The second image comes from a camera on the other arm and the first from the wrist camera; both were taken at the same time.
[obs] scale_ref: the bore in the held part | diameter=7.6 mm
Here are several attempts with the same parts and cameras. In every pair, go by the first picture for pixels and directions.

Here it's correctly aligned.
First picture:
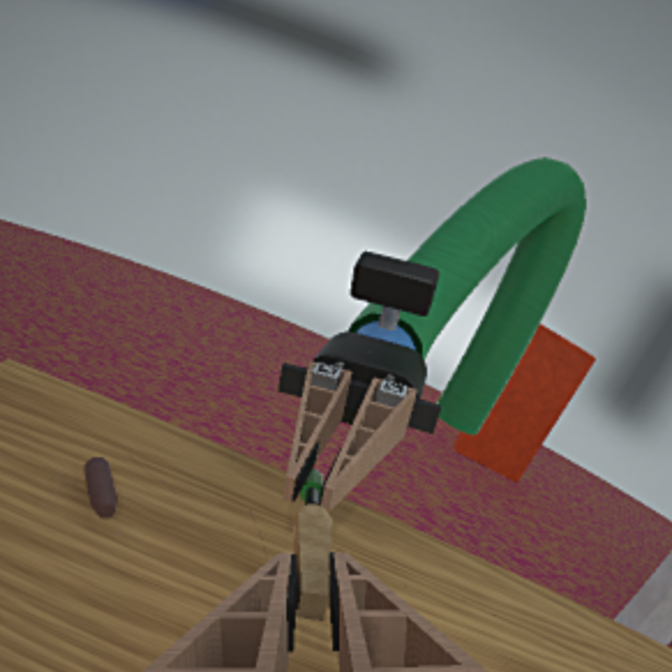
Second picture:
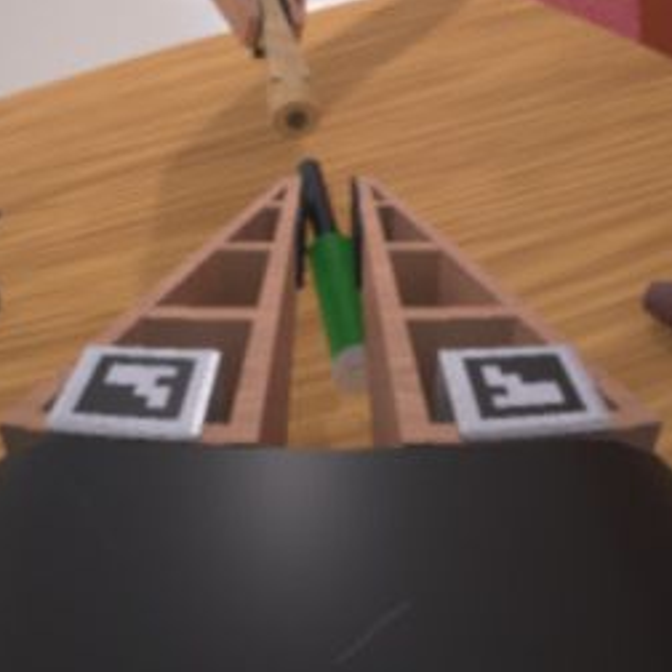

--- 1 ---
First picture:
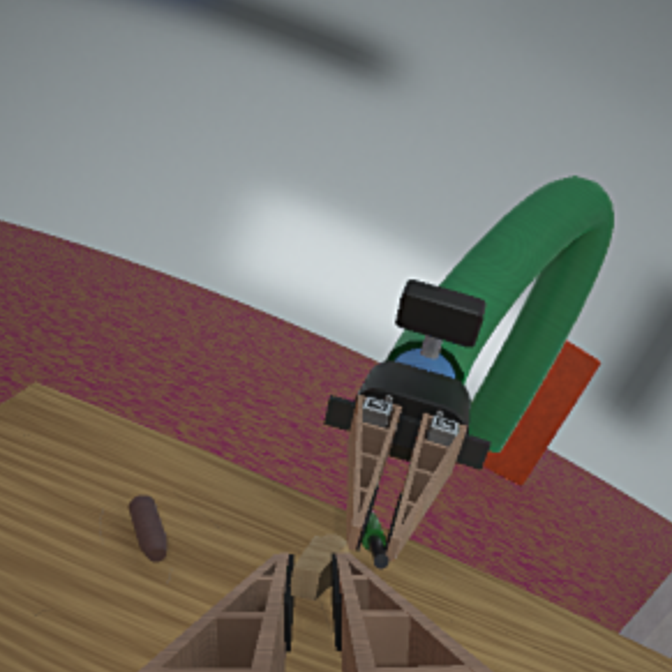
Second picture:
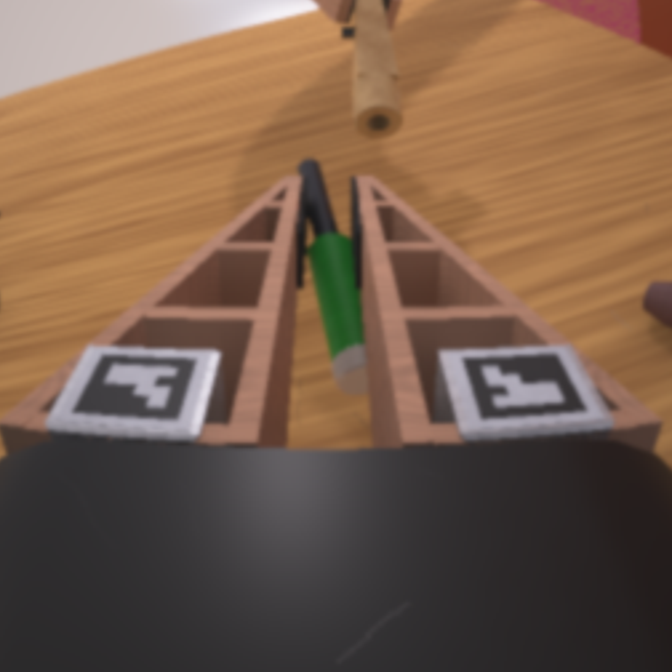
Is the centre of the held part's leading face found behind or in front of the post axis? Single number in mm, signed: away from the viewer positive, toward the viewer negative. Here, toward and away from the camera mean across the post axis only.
-14.2
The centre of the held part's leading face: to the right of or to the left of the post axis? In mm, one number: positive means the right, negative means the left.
-20.3
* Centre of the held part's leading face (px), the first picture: (331, 552)
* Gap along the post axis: 14.1 mm

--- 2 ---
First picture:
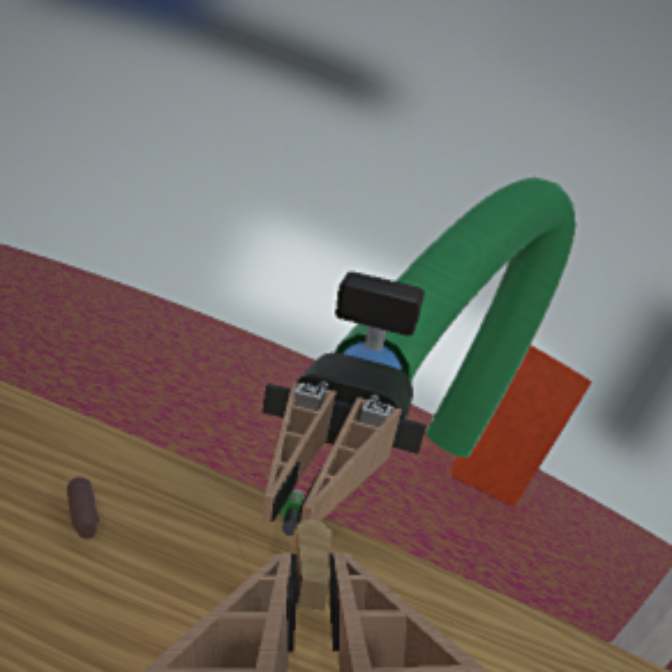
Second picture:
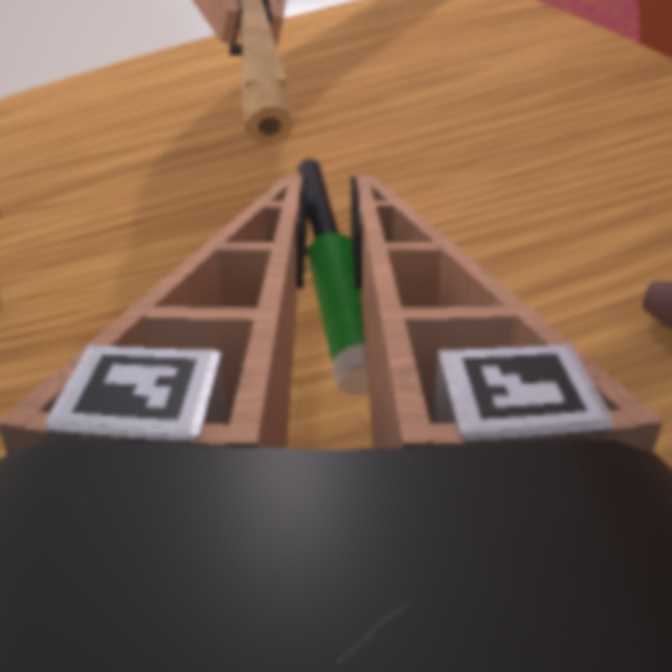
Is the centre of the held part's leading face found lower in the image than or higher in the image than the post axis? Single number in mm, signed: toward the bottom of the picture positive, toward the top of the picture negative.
-0.3
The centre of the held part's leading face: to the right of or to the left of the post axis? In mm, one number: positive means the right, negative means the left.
+9.6
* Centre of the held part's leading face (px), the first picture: (311, 537)
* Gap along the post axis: 19.0 mm

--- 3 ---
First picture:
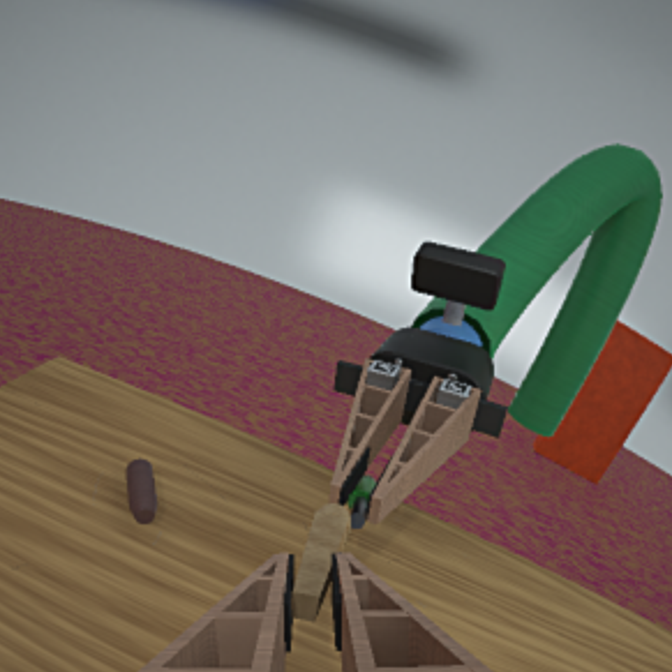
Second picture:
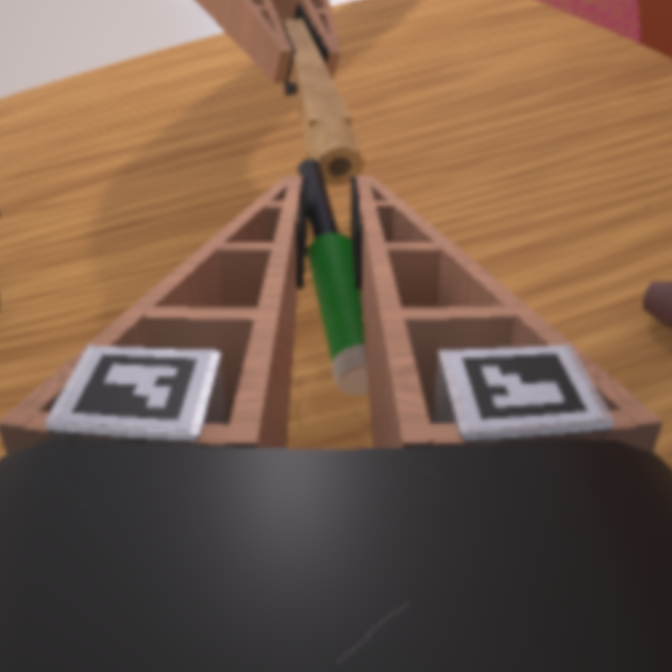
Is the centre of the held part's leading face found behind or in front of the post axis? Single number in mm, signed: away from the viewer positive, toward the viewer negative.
+2.8
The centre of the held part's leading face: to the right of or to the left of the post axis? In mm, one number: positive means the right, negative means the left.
-9.3
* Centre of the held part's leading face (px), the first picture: (332, 521)
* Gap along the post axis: 1.3 mm

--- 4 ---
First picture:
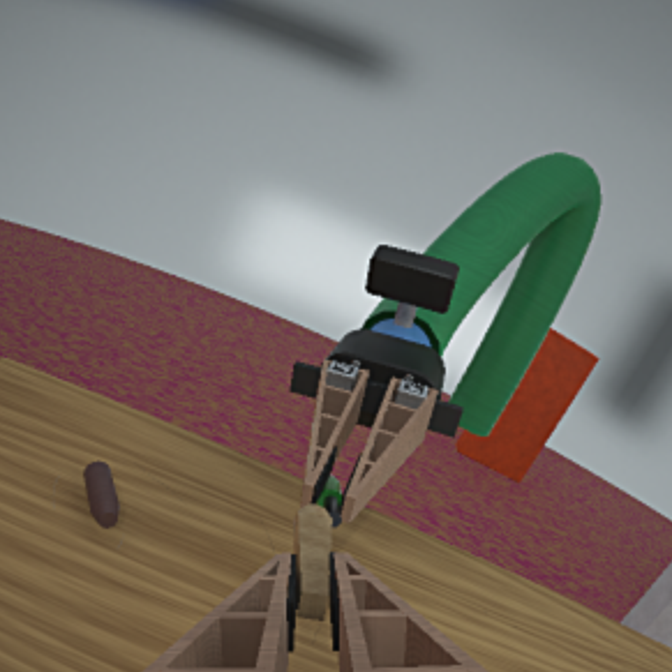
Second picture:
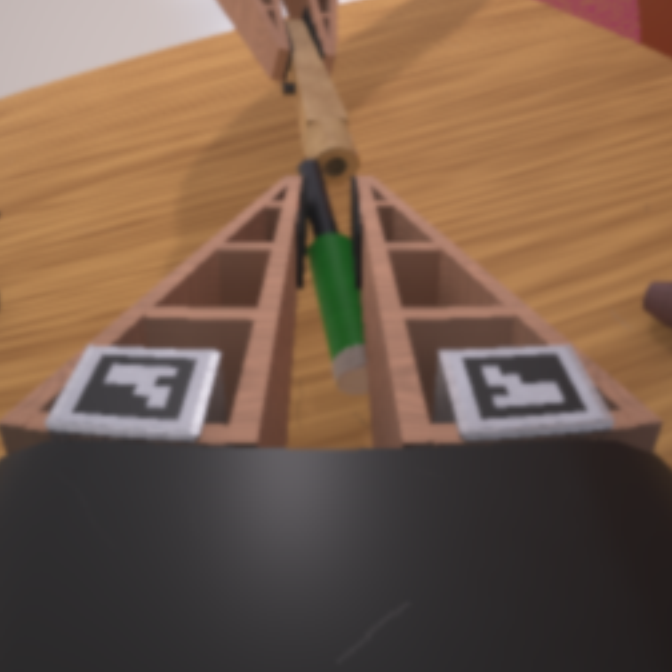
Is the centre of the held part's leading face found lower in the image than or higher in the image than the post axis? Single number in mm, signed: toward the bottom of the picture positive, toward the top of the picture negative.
+0.5
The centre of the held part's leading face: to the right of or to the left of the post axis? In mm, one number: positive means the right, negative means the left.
-8.8
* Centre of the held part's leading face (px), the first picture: (312, 522)
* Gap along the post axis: 1.9 mm

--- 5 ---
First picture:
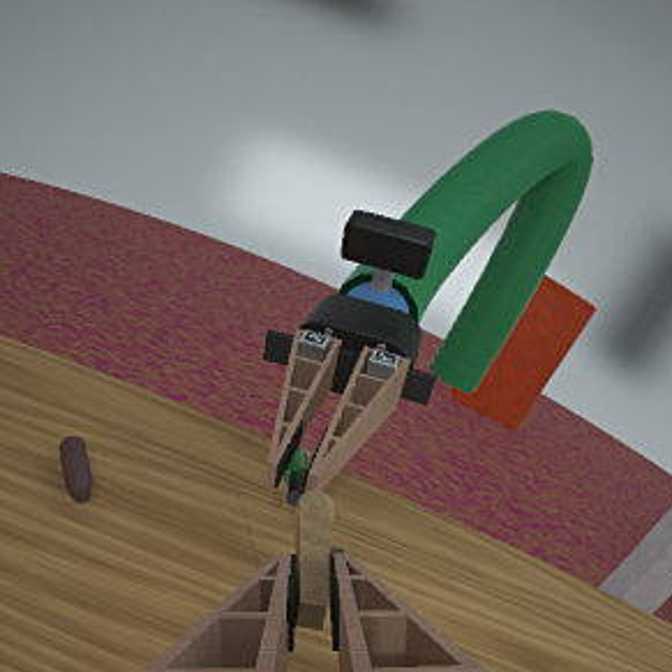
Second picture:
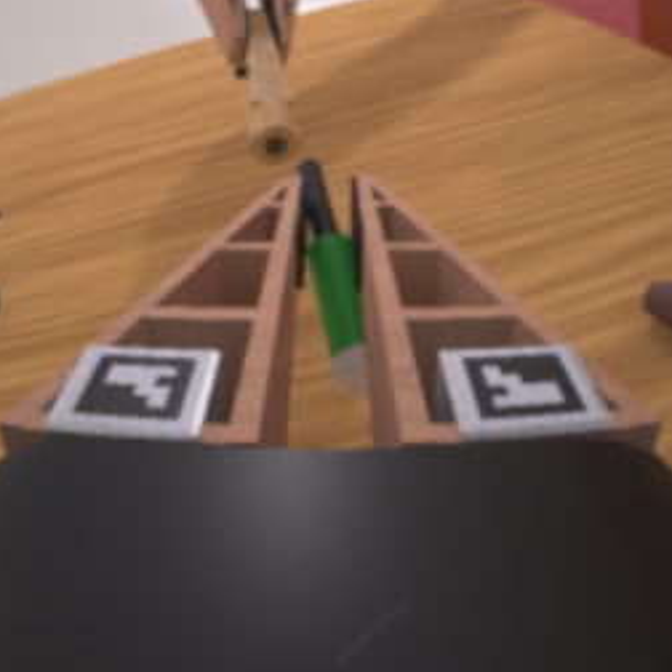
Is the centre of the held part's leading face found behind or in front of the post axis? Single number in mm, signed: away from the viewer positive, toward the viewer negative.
+0.6
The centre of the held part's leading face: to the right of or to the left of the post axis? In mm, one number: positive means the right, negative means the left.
+8.6
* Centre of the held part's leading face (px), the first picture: (315, 507)
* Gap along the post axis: 10.1 mm
